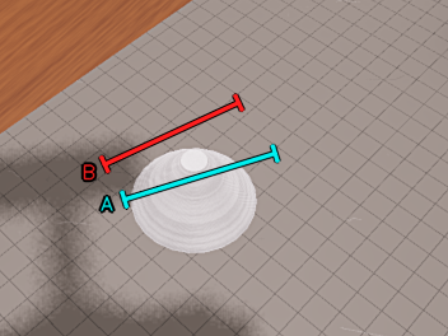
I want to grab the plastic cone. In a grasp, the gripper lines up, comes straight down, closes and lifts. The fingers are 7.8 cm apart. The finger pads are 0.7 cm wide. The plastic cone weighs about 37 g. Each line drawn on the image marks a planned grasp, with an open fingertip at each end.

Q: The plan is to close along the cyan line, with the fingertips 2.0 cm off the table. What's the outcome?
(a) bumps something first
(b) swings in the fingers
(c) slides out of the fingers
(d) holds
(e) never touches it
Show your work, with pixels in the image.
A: Open fingertips: [124, 199] and [275, 153]
Way in: clear.
The fingers overlap it by 1.1 cm from their tips.
They meet a corner or a slope.
That's too steep for friction to hold.
Answer: c
